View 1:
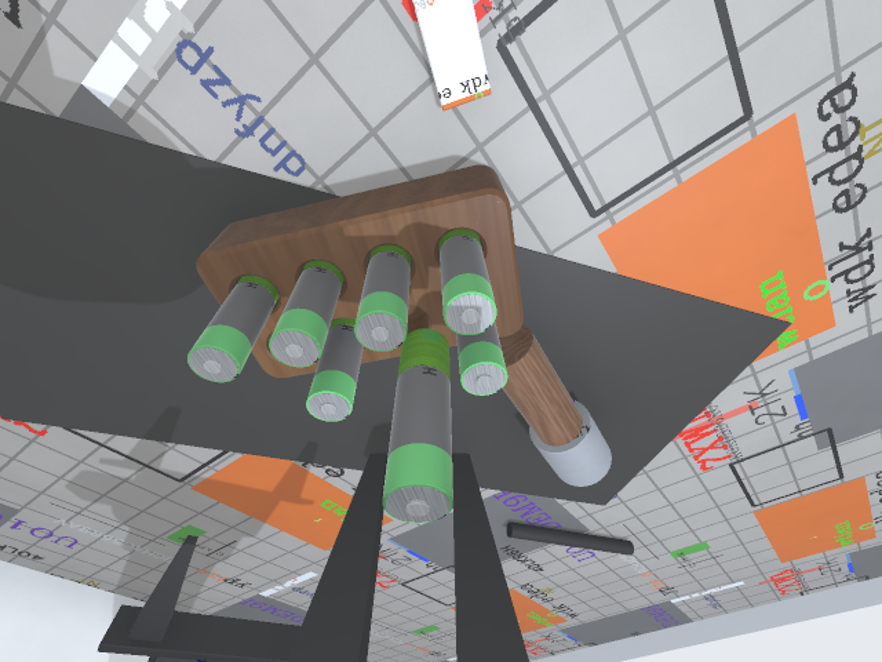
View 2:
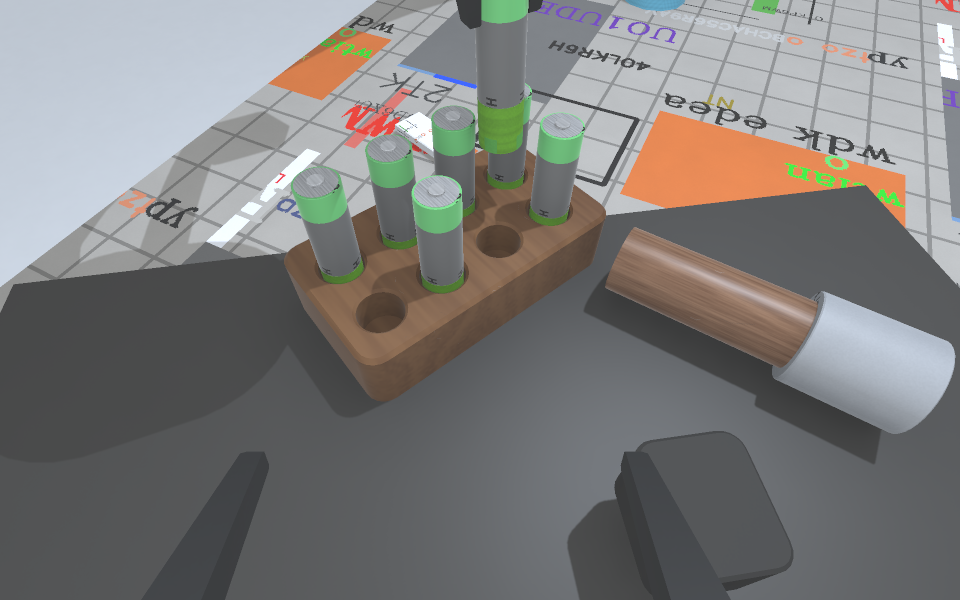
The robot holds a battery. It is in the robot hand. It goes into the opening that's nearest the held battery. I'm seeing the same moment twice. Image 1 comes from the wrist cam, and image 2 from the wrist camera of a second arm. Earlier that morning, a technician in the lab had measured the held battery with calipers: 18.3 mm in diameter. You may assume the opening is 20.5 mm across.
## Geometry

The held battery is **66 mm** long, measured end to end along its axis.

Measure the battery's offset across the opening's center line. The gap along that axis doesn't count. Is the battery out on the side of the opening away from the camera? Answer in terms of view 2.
Yes
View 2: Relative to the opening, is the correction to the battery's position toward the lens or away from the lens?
Toward the lens
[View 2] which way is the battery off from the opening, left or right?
left
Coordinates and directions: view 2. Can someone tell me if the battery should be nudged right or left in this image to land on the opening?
It should be nudged right.
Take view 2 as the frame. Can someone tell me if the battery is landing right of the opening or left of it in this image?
It's landing left of it.
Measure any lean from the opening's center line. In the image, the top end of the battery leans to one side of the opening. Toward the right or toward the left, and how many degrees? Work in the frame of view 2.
Toward the left, 2°
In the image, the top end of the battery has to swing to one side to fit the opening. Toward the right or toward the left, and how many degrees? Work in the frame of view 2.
Toward the right, 2°
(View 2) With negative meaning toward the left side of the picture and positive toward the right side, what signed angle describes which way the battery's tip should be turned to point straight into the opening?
-2°
